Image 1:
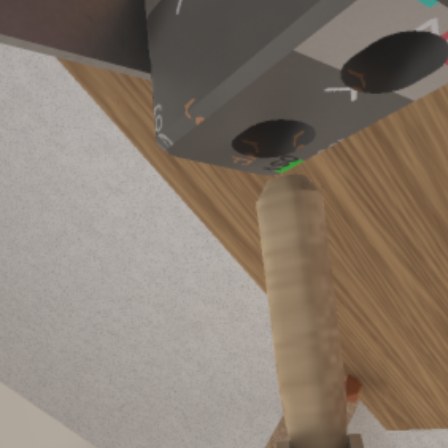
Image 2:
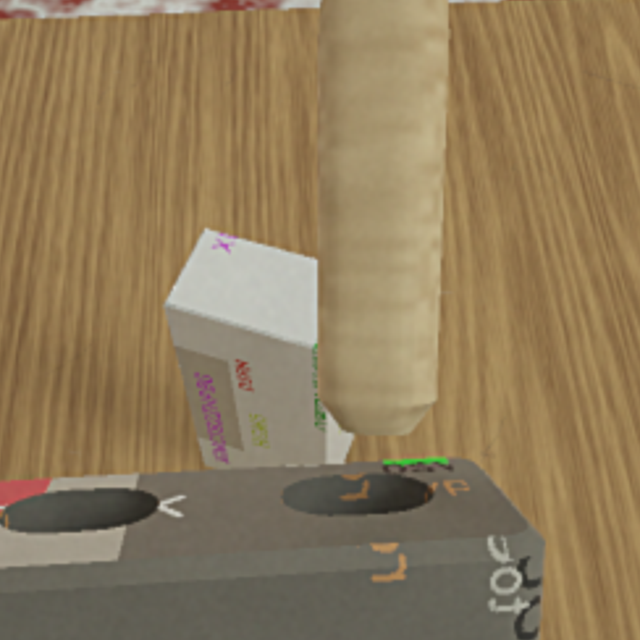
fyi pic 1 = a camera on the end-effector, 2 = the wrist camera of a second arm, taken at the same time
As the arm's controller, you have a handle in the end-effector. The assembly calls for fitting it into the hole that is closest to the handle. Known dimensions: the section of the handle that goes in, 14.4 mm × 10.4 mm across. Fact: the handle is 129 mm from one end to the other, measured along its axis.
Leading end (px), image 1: [287, 180]
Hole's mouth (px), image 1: [273, 140]
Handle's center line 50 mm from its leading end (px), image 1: [315, 418]
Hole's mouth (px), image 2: [357, 493]
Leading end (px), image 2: [376, 429]
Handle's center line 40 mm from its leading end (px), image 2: [382, 75]
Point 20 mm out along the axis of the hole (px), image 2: [355, 325]
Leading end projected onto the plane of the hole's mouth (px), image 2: [376, 478]
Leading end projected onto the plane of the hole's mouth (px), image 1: [284, 150]
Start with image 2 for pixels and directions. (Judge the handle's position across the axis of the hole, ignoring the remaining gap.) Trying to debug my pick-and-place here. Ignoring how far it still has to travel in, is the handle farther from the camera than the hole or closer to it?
Farther
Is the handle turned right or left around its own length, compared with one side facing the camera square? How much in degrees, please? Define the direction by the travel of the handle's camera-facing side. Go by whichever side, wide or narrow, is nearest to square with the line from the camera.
Left, 12°
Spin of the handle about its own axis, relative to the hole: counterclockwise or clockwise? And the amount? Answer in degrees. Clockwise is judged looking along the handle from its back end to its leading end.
Clockwise, 21°
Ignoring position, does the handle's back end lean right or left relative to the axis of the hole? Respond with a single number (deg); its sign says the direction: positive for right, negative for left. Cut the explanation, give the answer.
1
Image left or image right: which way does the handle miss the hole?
Image right
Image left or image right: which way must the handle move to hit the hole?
Image left
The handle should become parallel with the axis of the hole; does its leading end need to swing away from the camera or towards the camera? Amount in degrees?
Away, 4°
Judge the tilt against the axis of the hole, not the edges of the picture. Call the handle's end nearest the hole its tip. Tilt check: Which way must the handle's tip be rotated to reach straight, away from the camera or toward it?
The tip must be rotated 4° away from the camera.
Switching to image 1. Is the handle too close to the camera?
No.
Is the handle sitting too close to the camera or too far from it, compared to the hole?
Too far
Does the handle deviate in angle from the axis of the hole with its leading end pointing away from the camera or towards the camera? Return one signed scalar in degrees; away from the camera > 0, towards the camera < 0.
-3
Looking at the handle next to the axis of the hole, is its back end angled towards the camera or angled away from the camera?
Away
